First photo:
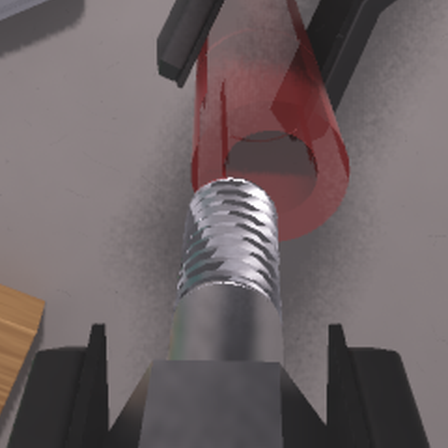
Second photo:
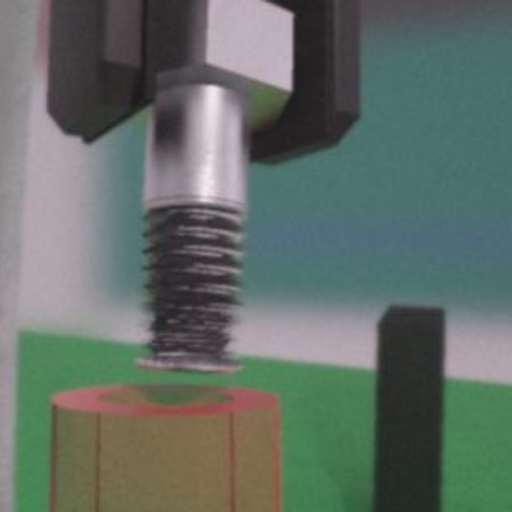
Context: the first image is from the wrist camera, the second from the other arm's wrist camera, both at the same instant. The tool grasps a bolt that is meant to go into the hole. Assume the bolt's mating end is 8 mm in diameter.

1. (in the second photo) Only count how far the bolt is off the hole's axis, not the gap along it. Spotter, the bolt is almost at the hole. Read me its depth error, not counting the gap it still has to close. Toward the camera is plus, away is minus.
-4.3 mm

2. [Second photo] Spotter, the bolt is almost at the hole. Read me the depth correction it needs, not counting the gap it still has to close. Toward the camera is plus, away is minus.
+4.3 mm

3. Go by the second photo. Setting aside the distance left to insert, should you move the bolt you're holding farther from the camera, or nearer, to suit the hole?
Nearer

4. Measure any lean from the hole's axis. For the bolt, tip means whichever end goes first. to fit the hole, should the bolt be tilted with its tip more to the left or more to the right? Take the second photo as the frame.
right

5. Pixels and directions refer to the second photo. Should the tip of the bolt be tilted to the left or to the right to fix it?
The tip should be tilted to the right.

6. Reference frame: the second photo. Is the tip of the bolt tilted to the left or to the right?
The tip is tilted to the left.

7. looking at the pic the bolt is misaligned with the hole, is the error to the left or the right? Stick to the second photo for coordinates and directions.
to the right

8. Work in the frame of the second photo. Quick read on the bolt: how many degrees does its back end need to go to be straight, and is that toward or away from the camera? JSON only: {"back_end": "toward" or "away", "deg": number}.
{"back_end": "toward", "deg": 2.3}

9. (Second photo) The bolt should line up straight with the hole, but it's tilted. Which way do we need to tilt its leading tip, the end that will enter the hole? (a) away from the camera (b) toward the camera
a
